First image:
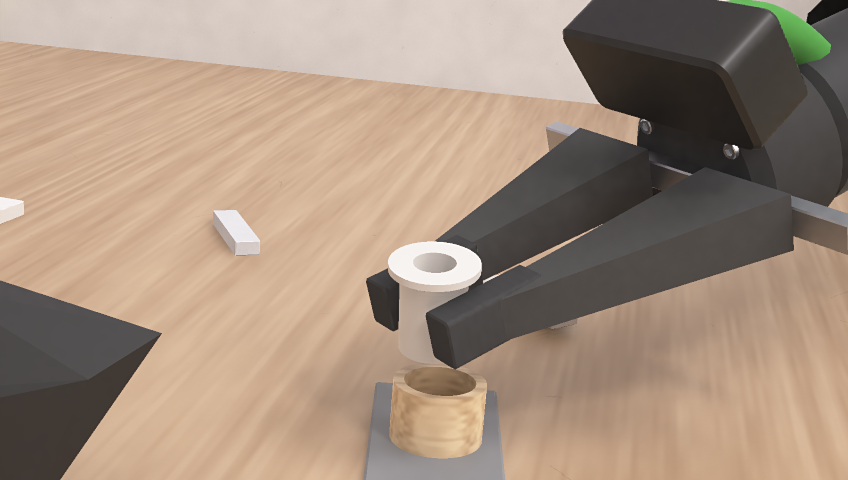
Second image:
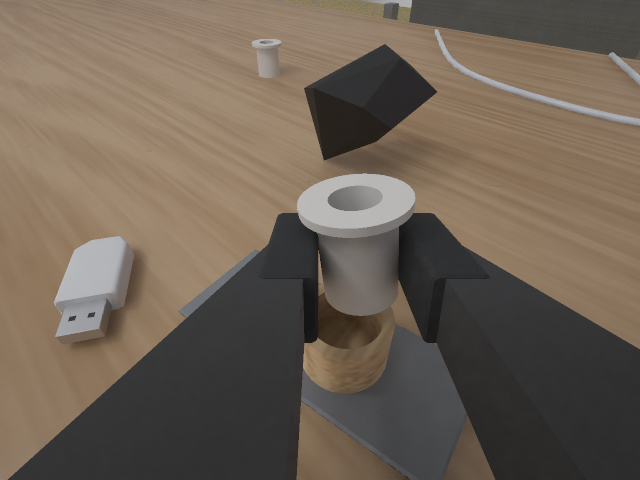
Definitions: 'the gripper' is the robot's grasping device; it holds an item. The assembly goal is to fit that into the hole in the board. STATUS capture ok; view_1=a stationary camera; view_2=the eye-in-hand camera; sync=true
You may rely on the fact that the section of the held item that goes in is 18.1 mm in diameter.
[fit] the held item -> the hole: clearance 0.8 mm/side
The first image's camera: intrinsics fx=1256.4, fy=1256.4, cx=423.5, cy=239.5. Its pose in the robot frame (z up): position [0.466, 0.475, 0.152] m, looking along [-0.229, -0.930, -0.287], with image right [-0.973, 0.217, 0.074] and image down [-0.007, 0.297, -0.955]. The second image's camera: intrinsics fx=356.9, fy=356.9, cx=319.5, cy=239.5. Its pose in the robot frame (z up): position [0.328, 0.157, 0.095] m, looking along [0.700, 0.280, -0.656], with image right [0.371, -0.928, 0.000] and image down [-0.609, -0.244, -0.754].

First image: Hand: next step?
Tilt the item's top 2.1° right and 9.9° to the far side, pivoting on its leading end. Move the item 3.1 mm right and 2.0 mm to the near side. Then slide it straight in.
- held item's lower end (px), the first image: (431, 345)
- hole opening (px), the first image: (440, 381)
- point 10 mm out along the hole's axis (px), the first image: (443, 346)
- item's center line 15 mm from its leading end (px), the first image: (433, 297)
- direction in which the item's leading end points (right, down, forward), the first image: [-0.03, 0.89, 0.45]
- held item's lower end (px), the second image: (361, 289)
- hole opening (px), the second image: (345, 315)
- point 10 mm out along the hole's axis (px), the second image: (347, 290)
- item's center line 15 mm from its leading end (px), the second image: (357, 238)
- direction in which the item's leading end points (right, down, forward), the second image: [0.12, 0.83, 0.55]
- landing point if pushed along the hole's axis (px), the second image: (358, 312)
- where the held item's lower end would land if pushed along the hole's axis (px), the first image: (429, 377)
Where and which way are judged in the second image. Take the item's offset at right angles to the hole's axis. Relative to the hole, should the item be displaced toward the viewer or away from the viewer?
Toward the viewer
